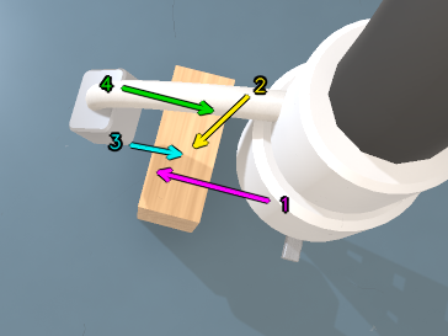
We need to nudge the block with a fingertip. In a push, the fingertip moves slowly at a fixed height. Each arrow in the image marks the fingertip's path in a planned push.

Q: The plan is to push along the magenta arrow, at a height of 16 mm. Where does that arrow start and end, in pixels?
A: From [267, 200] to [159, 172]

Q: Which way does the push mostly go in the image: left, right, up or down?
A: left

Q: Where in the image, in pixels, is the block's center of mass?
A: [184, 152]

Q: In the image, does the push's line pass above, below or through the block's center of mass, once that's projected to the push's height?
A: Below it

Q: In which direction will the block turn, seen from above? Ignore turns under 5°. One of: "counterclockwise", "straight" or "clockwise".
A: clockwise
